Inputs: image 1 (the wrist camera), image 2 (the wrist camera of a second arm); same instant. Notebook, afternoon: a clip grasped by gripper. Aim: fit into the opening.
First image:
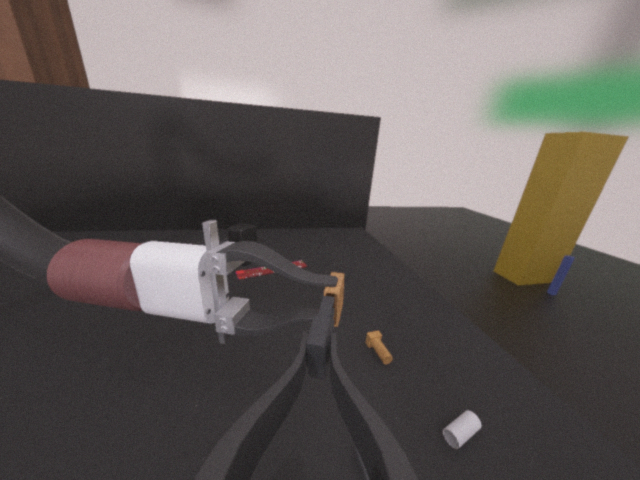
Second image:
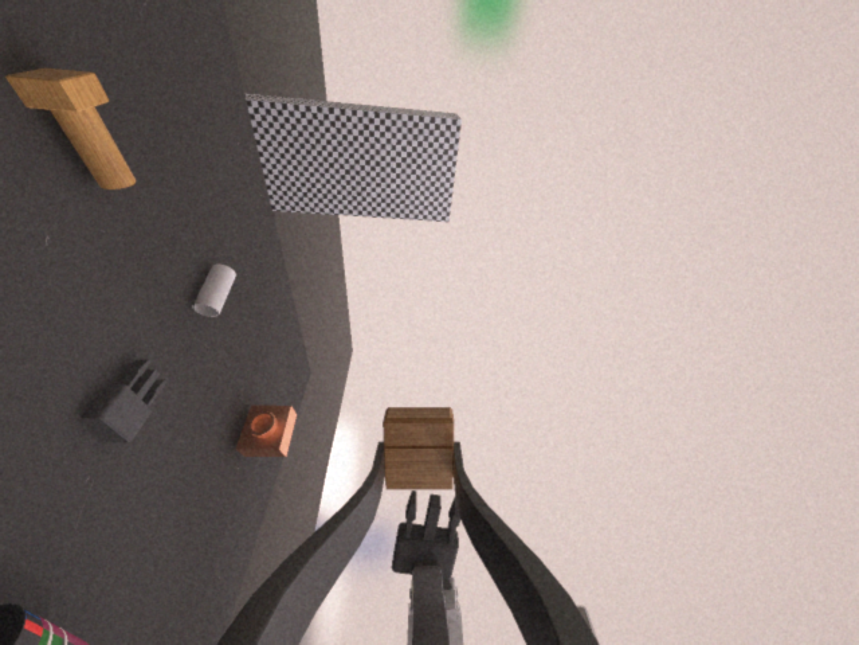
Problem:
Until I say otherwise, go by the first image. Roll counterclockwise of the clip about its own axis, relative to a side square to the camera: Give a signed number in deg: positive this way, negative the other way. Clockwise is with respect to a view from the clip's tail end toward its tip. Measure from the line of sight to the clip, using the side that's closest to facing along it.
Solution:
11
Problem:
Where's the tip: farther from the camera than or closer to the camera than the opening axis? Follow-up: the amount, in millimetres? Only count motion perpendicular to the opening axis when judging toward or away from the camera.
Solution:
Closer, 7.0 mm
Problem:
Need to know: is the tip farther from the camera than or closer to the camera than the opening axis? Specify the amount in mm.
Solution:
Closer, 7.0 mm
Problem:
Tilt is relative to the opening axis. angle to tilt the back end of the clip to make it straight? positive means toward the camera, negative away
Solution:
+9°
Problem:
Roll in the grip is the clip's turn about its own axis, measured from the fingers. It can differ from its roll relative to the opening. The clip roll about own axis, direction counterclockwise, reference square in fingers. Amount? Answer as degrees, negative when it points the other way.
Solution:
2
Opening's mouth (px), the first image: (331, 309)
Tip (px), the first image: (329, 309)
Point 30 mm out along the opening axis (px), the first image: (322, 337)
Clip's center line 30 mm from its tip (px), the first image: (319, 347)
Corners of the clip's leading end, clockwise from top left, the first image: (323, 295), (334, 297), (334, 322), (323, 320)
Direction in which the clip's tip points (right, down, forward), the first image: [0.21, -0.45, 0.87]
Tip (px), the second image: (435, 500)
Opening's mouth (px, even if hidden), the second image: (419, 480)
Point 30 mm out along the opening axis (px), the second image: (420, 533)
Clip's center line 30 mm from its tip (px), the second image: (424, 551)
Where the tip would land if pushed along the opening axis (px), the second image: (435, 479)
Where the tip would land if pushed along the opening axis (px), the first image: (331, 300)
